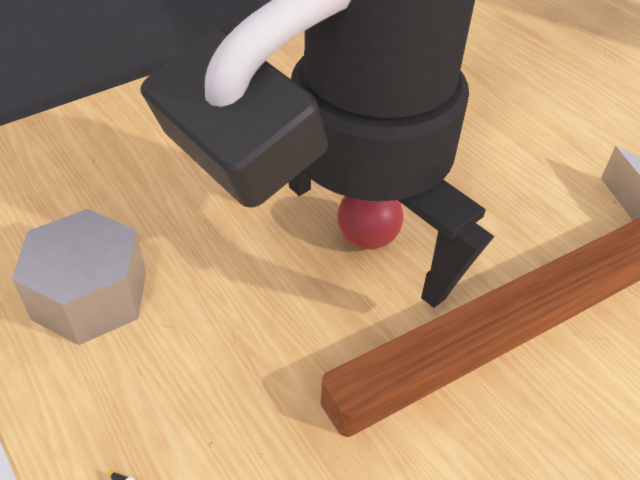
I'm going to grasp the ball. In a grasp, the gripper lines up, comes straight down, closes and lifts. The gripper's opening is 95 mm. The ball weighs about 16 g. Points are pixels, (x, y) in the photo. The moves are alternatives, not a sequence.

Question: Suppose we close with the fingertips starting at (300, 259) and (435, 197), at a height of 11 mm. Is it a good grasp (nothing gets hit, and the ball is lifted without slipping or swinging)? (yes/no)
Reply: yes

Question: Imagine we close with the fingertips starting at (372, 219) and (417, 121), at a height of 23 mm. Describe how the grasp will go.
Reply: A finger hits the ball on the way in.

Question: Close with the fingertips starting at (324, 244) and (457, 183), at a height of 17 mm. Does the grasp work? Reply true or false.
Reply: true
